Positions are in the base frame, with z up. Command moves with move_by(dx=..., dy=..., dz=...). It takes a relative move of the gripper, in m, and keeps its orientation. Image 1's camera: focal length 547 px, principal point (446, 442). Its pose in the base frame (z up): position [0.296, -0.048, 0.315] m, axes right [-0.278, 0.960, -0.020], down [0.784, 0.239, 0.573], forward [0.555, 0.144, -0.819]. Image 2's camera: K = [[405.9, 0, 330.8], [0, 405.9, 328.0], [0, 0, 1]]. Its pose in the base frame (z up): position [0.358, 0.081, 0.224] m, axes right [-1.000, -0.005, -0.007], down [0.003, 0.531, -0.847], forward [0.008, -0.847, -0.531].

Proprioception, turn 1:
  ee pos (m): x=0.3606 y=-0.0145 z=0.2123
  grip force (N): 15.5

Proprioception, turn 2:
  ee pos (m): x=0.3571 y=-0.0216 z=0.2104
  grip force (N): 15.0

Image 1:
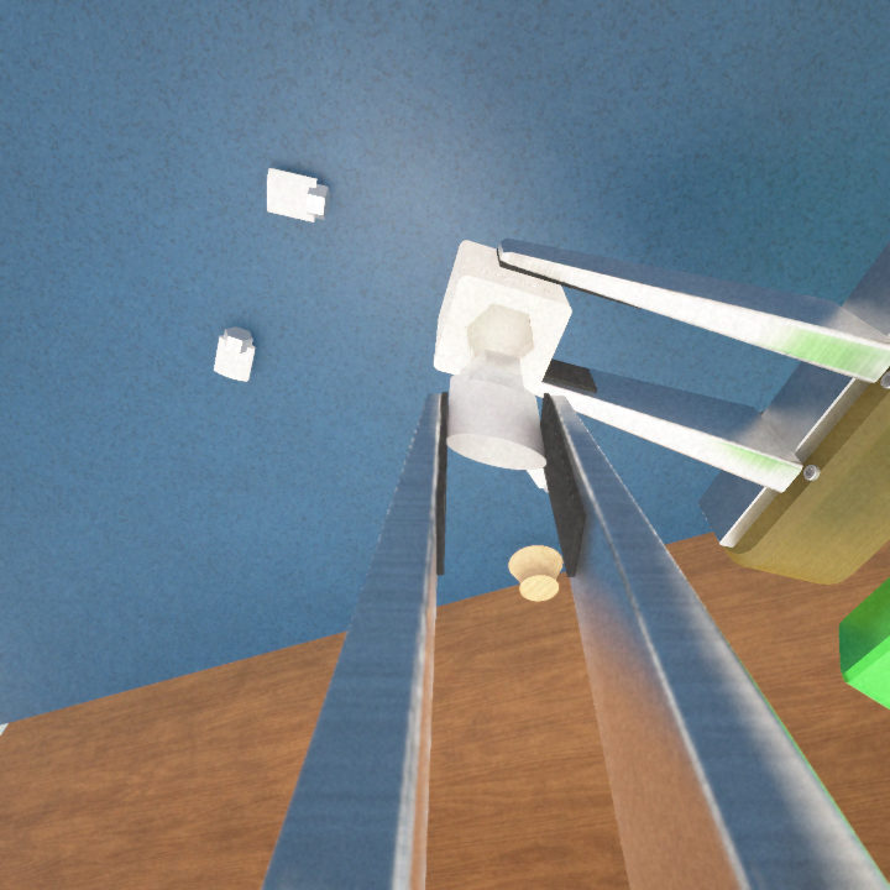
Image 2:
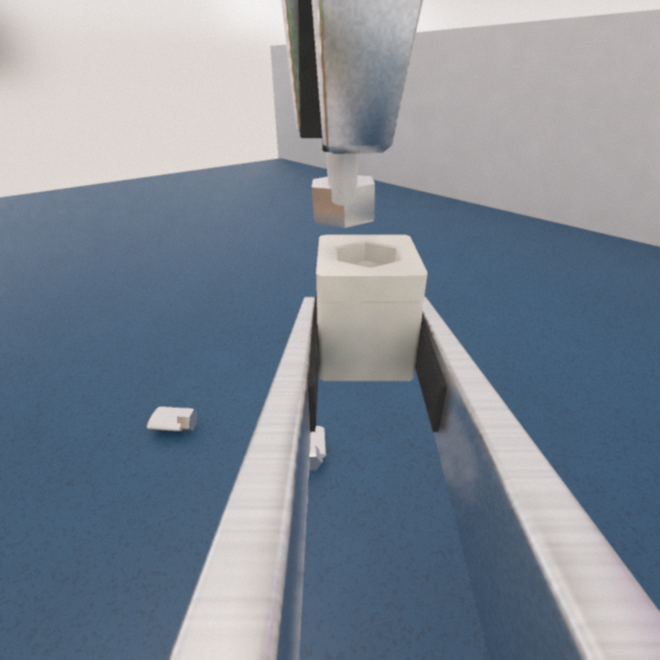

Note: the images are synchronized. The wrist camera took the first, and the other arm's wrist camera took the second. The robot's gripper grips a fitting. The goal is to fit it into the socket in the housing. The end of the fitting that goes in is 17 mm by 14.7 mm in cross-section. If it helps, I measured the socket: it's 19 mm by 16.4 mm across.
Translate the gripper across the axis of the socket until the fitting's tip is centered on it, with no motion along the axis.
move_by(dx=-0.0065, dy=0.0002, dz=0.0000)
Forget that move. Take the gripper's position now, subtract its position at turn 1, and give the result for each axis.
x=-0.0035 y=-0.0071 z=-0.0019
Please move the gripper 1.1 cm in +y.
move_by(dx=0.0000, dy=0.0110, dz=0.0000)
